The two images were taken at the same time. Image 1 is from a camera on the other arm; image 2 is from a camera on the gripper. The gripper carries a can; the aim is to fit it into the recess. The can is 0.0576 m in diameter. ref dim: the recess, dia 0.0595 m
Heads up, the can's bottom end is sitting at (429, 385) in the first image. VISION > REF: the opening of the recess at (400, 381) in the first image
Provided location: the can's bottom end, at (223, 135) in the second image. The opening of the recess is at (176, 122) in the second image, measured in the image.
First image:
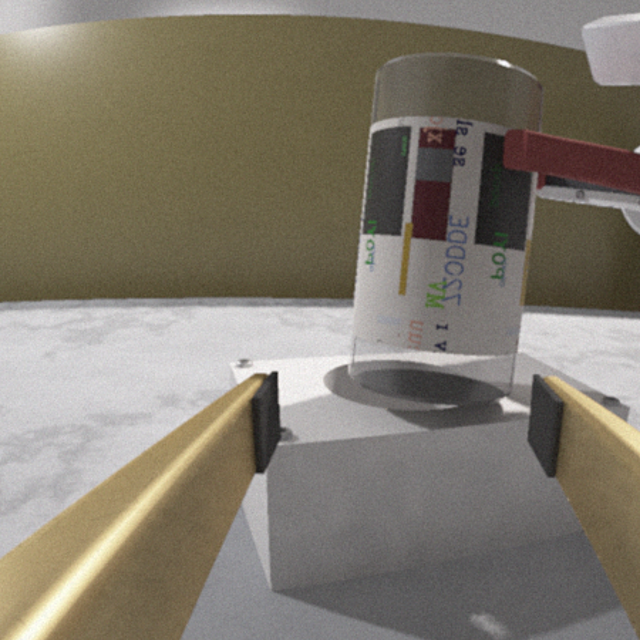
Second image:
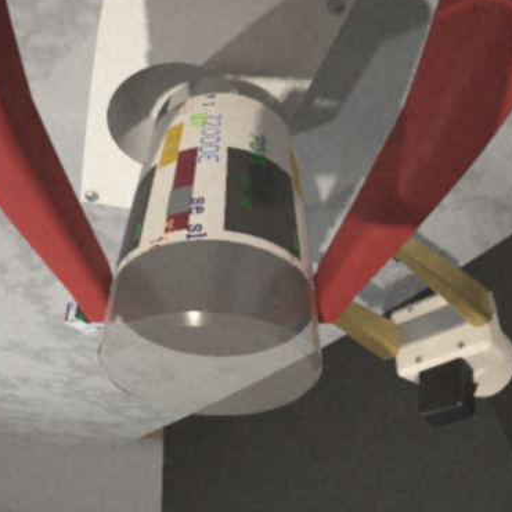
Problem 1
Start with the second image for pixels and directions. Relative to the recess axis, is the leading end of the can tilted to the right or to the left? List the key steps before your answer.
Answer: Leading end at (223, 135)
50 mm back along its center line: (218, 217)
If it were straight, that would be at (226, 227)
The difference has a component of 9.2 px to the left
At about 2.96 px/mm, that's 9.2 / 2.96 = 3.1 mm
Its tail end leans asin(3.1 / 50) = 4° that way, so its leading end points to the right
=> Right
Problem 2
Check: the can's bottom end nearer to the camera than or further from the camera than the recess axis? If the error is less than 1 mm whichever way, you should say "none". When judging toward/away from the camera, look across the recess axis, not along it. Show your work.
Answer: The second image: leading end at (223, 135), recess at (176, 122)
The first image: leading end at (429, 385), recess at (400, 381)
Let g be the gap along the axis, d the offset away from the second image's camera, and s the offset to the right in the second image
s ≈ 19.7 mm
In the second image it looks 3.7 mm out along the axis: 0.6 g + 0.79 d - 0.07 s = 3.7
In the first image it looks -0.4 mm out along the axis: 0.95 g - 0.19 d - 0.25 s = -0.4
Solving: g = 5.3 mm, d = 2.4 mm
=> Further
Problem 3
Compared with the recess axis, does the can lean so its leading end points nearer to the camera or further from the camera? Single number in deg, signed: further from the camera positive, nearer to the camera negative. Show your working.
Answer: Leading end at (223, 135)
50 mm back along its center line: (218, 217)
If it were straight, that would be at (226, 227)
The difference has a component of 8.9 px nearer to the camera
At about 1.89 px/mm, that's 8.9 / 1.89 = 4.7 mm
Its tail end leans asin(4.7 / 50) = 5° that way, so its leading end points further from the camera
=> 5
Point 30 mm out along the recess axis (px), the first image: (406, 304)
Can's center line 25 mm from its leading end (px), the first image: (437, 314)
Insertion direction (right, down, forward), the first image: [-0.05, 0.94, 0.33]
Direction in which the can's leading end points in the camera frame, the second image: [0.06, -0.81, 0.59]
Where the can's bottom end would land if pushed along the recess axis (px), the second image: (222, 128)
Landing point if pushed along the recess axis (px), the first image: (428, 398)
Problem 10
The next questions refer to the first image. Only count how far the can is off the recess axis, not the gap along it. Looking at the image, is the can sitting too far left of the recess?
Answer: No
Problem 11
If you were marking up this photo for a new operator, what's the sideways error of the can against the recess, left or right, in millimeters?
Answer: Right, 10.6 mm
